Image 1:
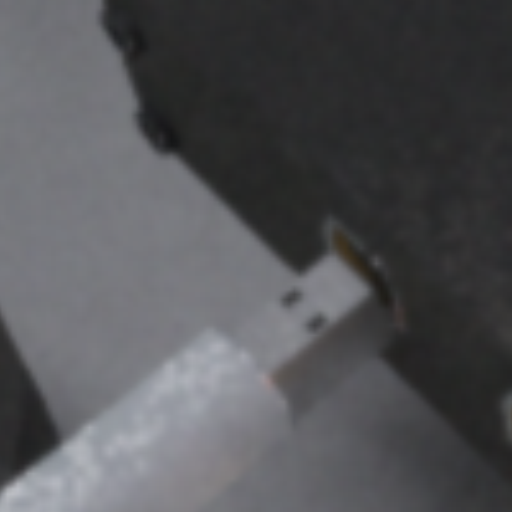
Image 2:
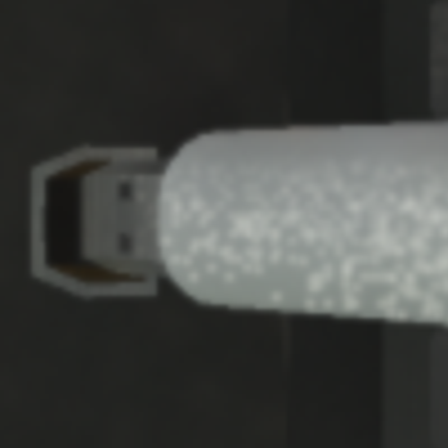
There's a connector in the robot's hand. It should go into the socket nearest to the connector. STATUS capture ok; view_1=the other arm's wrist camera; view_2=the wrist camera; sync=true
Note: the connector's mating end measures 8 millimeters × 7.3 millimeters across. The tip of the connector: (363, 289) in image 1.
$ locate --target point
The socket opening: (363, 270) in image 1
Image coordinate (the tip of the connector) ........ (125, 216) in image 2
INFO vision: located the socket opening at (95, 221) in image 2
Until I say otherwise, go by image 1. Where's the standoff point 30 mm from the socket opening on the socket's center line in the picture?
(80, 477)
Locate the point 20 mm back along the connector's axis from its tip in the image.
(185, 434)
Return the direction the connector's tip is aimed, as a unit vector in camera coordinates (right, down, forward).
[0.73, -0.63, 0.28]
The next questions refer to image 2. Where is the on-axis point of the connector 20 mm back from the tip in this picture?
(300, 219)
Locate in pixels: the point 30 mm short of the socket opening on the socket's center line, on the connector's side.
(322, 221)
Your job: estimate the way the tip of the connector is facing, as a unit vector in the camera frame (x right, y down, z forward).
[-0.68, -0.01, 0.73]
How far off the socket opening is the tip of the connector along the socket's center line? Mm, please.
0.6 mm
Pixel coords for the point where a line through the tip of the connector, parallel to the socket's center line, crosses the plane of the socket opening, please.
(122, 216)
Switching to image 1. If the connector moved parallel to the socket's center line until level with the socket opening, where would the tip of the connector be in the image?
(368, 285)
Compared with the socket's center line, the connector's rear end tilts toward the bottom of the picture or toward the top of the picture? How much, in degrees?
3 degrees down
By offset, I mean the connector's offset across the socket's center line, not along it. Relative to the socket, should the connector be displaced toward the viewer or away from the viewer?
Toward the viewer
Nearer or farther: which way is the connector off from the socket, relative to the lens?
Farther
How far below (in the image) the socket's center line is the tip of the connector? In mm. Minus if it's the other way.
1.4
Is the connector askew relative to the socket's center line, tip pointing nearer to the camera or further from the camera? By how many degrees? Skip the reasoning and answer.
6 degrees nearer
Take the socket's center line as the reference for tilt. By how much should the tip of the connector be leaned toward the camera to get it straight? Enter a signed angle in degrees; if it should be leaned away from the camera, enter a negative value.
-6°
